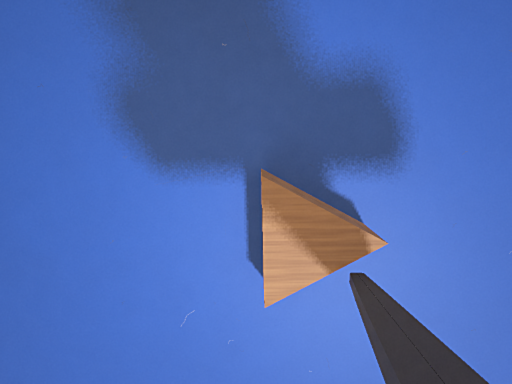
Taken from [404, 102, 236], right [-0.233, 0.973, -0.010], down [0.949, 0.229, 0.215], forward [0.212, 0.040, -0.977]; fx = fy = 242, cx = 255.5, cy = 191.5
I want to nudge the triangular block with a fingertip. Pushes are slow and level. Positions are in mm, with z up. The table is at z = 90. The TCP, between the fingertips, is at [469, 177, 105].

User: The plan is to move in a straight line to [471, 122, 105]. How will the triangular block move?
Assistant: It slides, and turns clockwise by about 30° (seen from above).
